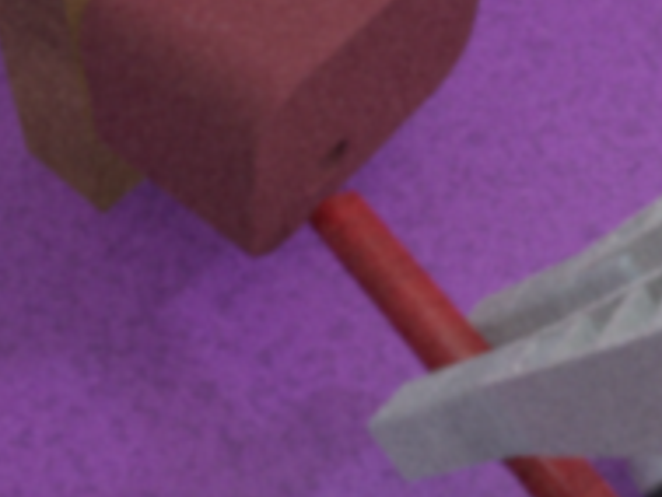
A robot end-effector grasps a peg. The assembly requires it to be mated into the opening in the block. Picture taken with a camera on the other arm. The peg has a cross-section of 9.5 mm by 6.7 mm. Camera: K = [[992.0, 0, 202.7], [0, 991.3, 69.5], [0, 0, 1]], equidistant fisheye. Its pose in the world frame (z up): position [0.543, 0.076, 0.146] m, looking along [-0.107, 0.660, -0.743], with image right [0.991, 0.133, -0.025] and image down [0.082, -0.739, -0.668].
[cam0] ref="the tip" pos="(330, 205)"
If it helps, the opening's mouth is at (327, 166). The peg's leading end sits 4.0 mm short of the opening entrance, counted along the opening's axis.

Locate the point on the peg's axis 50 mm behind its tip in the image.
(547, 465)
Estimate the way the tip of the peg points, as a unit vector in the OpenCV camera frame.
[-0.53, -0.64, 0.56]
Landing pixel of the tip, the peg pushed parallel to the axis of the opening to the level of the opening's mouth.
(310, 191)
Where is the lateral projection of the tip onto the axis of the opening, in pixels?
(348, 181)
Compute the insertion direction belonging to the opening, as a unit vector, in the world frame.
[-0.82, 0.58, 0.00]
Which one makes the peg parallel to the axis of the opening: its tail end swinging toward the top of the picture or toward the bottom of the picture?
up
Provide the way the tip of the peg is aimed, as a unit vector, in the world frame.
[-0.64, 0.77, 0.02]
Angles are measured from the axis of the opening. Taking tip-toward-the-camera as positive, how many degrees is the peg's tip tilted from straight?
-7 degrees
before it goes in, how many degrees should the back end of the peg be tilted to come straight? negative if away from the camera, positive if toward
-7°
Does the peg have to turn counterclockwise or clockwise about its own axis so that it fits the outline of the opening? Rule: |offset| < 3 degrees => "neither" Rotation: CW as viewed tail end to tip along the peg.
counterclockwise
